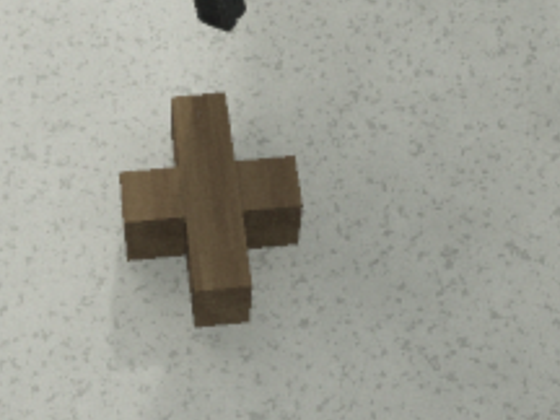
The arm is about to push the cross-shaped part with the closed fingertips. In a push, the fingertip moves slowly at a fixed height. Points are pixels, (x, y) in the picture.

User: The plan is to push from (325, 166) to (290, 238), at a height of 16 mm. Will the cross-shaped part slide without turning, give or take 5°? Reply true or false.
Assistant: false
